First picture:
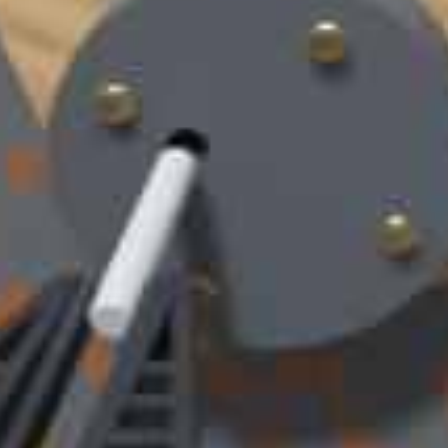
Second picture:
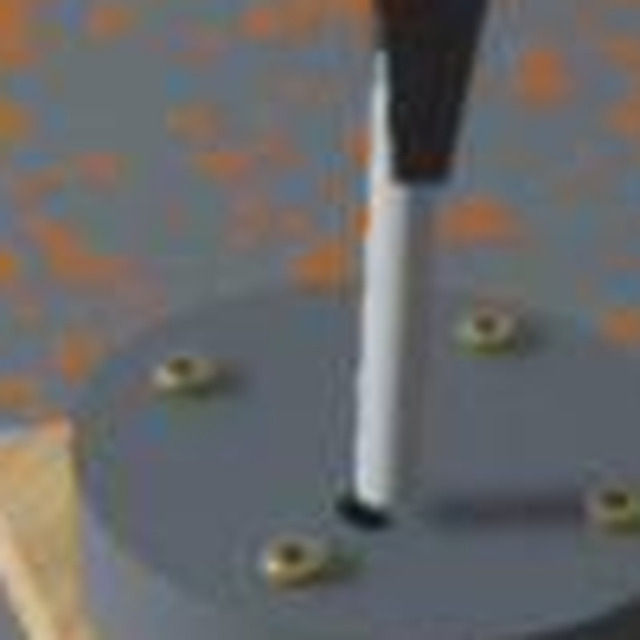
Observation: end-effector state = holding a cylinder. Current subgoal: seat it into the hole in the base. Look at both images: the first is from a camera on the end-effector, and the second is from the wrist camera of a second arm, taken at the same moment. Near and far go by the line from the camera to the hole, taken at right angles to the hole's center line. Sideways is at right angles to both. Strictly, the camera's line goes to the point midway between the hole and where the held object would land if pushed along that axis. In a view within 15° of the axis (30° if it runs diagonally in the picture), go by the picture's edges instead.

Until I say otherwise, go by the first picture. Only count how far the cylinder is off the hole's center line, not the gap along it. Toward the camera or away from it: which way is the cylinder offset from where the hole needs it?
Away
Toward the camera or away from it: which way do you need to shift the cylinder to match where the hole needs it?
Toward
